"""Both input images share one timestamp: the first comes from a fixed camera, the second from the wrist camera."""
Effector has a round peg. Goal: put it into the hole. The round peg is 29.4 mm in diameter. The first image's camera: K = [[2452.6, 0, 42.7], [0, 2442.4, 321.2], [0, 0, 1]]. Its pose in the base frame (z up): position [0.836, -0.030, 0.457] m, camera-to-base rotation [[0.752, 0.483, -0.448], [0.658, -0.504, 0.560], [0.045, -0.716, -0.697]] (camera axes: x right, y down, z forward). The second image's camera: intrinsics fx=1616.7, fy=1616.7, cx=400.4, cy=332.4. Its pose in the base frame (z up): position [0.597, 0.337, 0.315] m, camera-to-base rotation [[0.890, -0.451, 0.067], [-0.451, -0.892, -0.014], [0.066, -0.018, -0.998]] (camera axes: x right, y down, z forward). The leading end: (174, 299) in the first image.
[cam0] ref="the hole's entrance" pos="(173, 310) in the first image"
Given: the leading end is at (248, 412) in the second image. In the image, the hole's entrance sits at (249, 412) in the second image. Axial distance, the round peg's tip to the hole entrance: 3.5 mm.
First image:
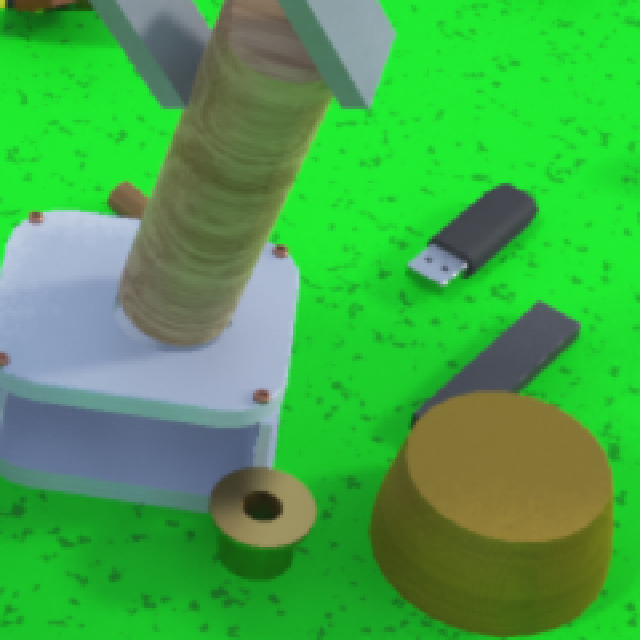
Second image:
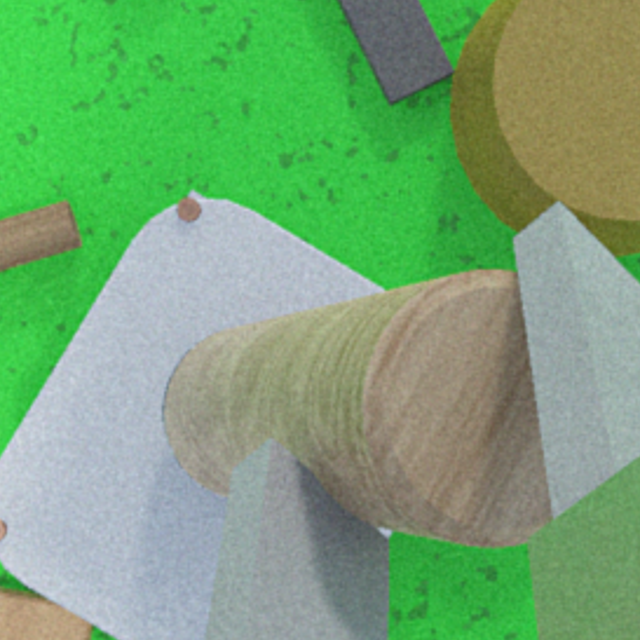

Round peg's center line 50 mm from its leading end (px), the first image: (222, 184)
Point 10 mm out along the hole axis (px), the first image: (176, 280)
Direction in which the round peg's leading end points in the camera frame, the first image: [-0.17, 0.52, 0.83]
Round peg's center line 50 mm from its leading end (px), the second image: (334, 411)
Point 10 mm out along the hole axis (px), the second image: (247, 414)
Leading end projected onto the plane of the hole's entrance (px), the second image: (249, 412)
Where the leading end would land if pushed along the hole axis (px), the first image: (173, 310)
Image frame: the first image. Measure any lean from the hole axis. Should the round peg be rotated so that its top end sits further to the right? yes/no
no
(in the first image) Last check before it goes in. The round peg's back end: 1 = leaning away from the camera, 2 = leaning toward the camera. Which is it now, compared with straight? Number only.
2
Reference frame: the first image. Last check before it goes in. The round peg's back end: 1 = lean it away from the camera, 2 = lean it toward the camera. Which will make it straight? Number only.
1
